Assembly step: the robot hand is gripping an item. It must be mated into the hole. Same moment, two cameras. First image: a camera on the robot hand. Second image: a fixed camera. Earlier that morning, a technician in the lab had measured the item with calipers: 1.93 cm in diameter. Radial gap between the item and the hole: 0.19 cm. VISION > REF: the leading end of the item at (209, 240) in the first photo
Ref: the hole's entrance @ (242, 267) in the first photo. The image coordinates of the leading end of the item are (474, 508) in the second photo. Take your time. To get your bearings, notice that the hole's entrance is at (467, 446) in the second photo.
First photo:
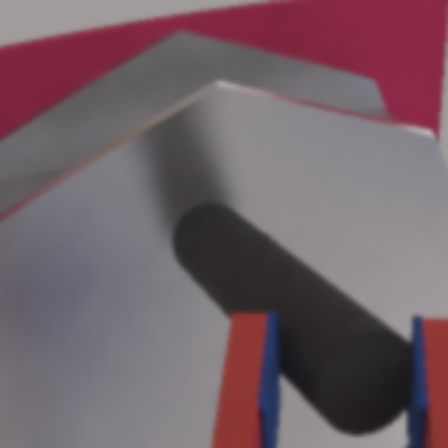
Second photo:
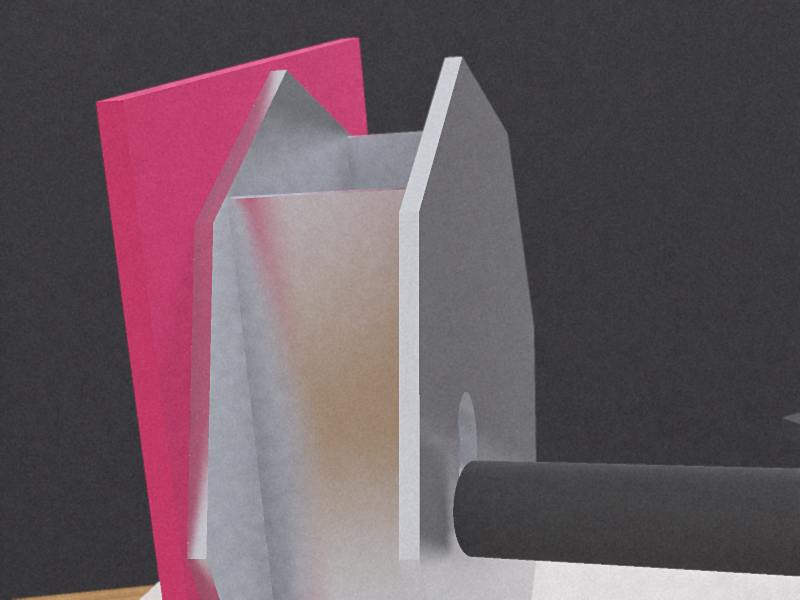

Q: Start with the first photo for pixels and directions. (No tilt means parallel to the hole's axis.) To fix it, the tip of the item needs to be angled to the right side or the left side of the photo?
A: It needs to be angled to the right side.
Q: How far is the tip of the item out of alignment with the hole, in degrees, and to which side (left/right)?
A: 8 degrees, left
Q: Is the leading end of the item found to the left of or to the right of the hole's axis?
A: Left
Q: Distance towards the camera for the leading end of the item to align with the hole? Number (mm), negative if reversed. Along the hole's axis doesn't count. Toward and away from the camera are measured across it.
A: -14.9
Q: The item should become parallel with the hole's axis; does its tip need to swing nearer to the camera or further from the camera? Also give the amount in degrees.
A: Nearer, 13 degrees
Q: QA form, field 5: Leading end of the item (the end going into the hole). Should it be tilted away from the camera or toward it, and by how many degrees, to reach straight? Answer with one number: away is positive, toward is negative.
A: -13°
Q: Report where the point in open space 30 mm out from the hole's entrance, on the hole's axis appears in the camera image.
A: (281, 335)
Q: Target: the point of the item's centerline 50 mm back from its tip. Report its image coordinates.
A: (284, 307)
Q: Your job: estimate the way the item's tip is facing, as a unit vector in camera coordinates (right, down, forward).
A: [-0.49, -0.35, 0.80]
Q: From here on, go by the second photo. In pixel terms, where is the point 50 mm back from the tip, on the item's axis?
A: (718, 519)
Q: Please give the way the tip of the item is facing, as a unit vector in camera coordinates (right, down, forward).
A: [-0.88, 0.03, 0.47]
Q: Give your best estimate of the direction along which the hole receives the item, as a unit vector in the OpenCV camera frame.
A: [-0.97, 0.04, 0.22]
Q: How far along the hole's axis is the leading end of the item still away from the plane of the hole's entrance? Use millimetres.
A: 2.8 mm
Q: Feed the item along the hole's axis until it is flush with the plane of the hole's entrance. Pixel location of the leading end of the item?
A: (460, 508)
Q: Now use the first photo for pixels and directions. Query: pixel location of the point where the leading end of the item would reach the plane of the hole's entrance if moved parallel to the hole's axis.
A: (206, 234)
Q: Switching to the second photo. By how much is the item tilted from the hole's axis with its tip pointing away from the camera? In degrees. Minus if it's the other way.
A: 15
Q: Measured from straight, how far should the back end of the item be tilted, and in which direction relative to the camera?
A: 15°, away from the camera
